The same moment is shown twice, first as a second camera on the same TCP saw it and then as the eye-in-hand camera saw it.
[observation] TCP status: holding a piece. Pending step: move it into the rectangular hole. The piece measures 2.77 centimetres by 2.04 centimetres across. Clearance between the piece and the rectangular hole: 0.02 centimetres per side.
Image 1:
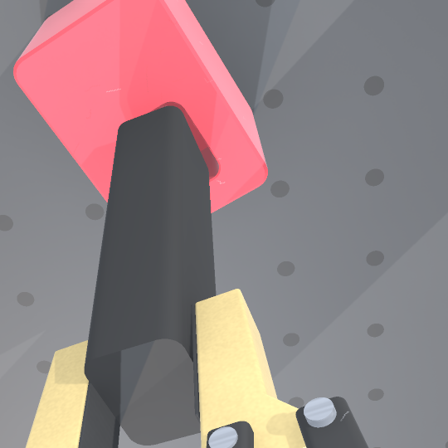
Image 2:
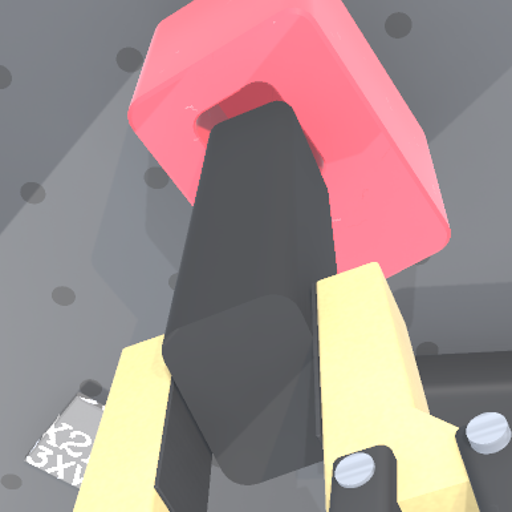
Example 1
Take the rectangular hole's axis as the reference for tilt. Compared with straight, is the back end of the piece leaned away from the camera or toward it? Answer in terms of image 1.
Away from the camera

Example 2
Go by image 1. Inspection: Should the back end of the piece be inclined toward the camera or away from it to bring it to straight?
The back end should be inclined 8° toward the camera.

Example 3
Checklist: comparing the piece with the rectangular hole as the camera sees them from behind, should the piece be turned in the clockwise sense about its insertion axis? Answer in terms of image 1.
No

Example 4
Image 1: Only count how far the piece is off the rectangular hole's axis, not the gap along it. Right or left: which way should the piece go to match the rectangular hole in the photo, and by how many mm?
Right, 2.3 mm

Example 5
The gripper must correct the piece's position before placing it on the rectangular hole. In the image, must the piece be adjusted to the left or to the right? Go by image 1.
To the right

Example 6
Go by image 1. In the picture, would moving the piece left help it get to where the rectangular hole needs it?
No

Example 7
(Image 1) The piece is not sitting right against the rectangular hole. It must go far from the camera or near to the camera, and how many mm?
Far from the camera, by 2.2 mm.
